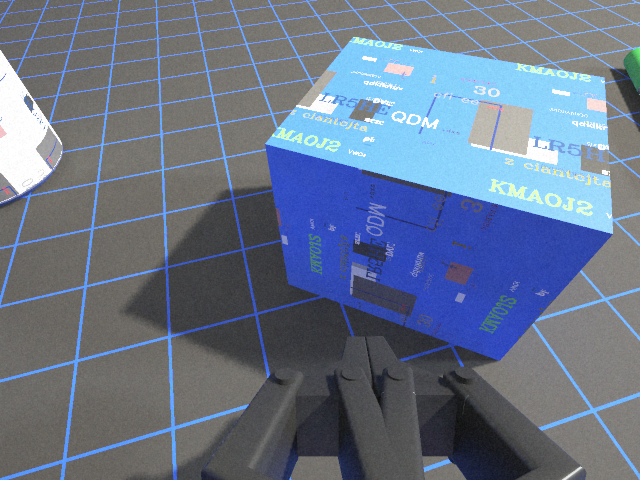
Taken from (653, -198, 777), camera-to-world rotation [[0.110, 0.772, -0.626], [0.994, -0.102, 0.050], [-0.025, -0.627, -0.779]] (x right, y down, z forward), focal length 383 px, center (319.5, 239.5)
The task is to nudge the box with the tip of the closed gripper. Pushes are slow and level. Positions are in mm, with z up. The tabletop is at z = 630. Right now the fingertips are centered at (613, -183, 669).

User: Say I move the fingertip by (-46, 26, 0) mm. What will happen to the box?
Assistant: It slides along with almost no turn.

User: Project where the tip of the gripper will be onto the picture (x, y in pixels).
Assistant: (412, 231)
